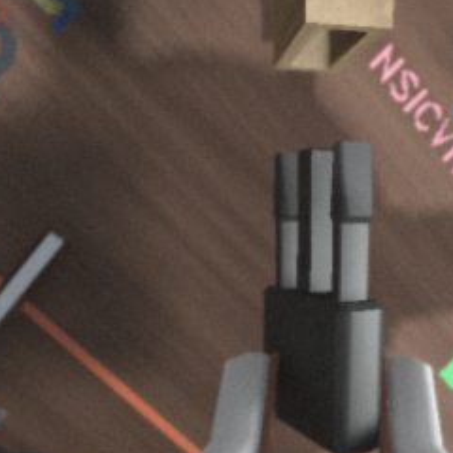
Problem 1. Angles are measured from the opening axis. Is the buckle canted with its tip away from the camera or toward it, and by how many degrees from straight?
Tip away from the camera, 2°
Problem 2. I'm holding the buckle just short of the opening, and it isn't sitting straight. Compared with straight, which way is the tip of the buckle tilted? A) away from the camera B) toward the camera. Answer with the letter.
A
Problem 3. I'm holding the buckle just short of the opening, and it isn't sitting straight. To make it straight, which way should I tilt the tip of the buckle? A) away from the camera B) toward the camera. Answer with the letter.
B
